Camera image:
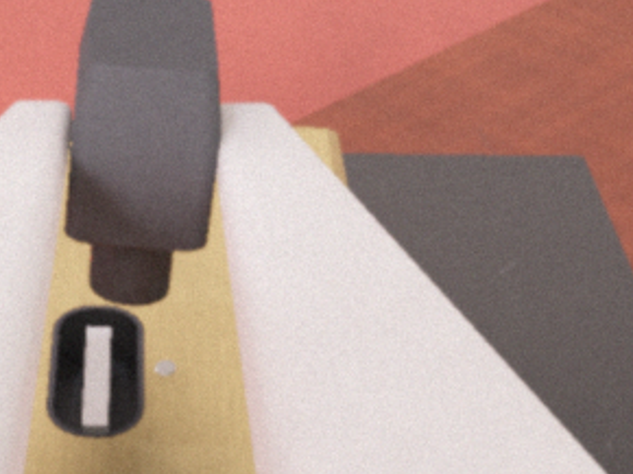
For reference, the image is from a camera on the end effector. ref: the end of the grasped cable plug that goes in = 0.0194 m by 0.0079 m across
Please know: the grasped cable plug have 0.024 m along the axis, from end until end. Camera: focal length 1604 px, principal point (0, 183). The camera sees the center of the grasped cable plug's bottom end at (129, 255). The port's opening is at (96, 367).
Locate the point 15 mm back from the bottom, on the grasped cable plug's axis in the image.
(143, 120)
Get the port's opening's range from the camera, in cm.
16.6 cm
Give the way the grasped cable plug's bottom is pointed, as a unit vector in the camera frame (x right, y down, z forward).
[-0.05, 0.88, 0.47]
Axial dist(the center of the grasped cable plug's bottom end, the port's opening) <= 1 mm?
No
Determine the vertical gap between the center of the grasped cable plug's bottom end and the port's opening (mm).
12
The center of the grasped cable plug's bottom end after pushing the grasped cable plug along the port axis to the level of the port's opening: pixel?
(128, 351)
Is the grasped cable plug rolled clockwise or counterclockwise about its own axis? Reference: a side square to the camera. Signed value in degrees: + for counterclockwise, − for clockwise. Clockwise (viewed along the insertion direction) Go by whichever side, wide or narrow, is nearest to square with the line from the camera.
+3
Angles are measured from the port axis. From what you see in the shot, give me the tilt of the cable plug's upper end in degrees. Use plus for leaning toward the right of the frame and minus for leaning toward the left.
5°
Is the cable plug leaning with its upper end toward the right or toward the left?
Its upper end is leaning toward the right.
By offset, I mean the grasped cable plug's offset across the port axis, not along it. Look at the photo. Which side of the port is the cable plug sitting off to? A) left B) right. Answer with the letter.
B
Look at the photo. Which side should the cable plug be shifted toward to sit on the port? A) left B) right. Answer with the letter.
A
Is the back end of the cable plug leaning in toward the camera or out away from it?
away
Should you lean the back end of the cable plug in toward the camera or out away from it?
toward
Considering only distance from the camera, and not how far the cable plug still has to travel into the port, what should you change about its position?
Move it closer to the camera
